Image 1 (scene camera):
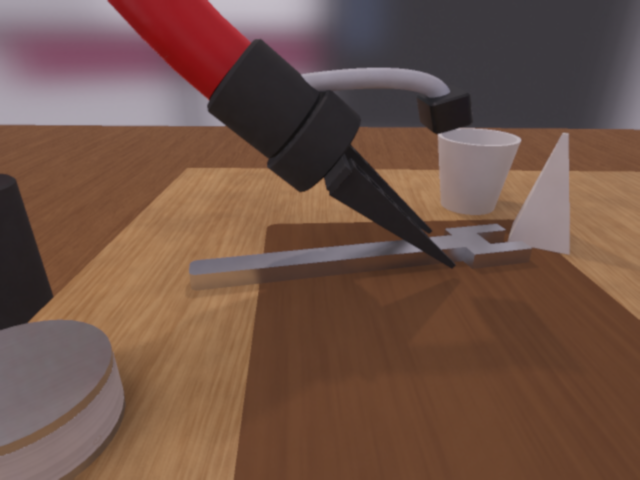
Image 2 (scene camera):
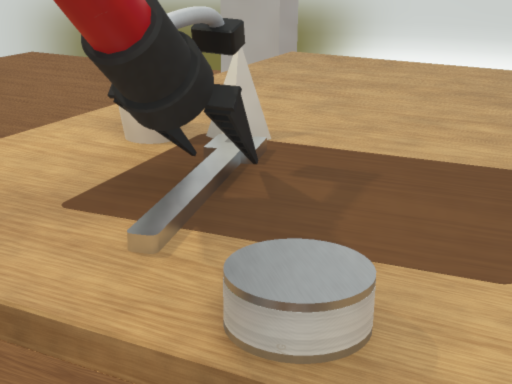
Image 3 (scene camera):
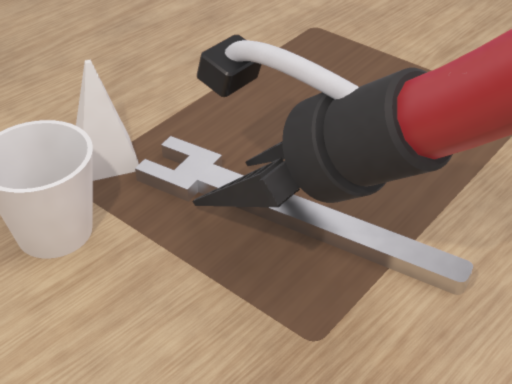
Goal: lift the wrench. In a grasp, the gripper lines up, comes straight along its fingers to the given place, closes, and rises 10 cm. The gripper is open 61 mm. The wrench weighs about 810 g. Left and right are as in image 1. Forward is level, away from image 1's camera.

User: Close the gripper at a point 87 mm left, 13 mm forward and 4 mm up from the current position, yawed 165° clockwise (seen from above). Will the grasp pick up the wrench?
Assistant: No.
